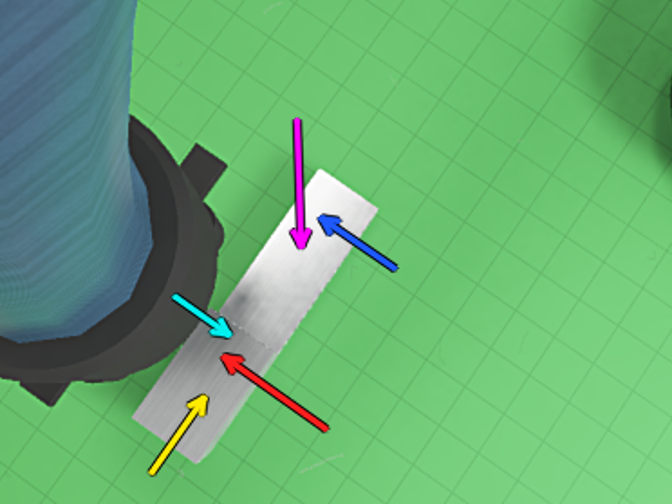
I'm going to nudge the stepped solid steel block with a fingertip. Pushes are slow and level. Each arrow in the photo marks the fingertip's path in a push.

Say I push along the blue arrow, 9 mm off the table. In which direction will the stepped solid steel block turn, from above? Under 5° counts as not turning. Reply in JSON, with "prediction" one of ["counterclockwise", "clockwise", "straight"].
{"prediction": "counterclockwise"}
